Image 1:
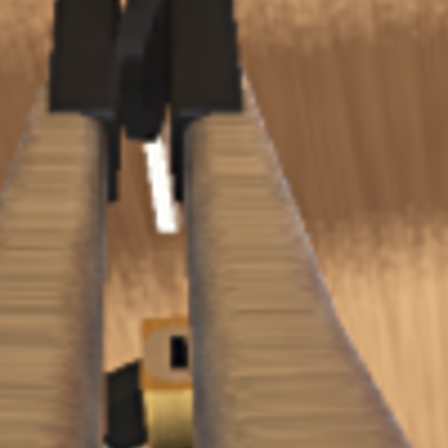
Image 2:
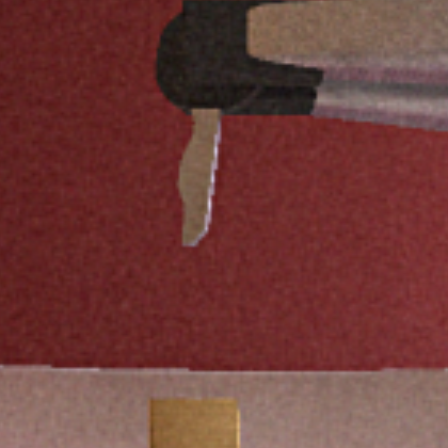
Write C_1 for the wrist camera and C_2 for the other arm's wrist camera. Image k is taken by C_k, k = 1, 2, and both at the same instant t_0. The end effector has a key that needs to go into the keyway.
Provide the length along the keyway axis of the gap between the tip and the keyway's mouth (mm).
28.9
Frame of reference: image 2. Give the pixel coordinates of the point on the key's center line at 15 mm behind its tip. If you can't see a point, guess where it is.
(197, 167)
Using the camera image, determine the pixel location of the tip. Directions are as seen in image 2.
(187, 244)
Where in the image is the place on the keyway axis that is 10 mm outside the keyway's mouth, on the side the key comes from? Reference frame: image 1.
(175, 313)
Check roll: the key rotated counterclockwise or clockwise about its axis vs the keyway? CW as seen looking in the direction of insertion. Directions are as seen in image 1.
clockwise
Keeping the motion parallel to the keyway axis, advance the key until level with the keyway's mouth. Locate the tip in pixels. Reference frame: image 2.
(188, 399)
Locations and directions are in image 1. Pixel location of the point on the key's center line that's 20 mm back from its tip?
(159, 139)
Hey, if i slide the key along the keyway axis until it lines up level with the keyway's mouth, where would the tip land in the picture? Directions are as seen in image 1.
(182, 347)
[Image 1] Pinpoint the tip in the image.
(172, 226)
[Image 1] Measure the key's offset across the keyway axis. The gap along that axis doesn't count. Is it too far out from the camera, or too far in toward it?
Too far out from the camera, 1.1 mm.
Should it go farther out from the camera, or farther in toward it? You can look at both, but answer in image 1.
Farther in toward the camera, 1.1 mm.
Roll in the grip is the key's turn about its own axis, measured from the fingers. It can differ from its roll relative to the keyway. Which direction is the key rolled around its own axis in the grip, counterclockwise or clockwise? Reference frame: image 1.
clockwise
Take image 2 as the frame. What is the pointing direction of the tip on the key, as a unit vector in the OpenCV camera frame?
[-0.11, 0.99, -0.09]
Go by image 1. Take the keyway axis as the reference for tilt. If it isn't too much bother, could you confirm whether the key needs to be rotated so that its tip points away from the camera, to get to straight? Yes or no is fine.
No
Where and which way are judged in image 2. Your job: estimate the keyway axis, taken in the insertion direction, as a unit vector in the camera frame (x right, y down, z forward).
[0.01, 0.99, -0.12]
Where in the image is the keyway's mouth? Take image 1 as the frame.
(178, 352)
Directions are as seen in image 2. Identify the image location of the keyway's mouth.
(194, 399)
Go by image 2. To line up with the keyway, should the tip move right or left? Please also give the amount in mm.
1.1 mm right
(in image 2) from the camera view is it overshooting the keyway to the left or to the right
to the left
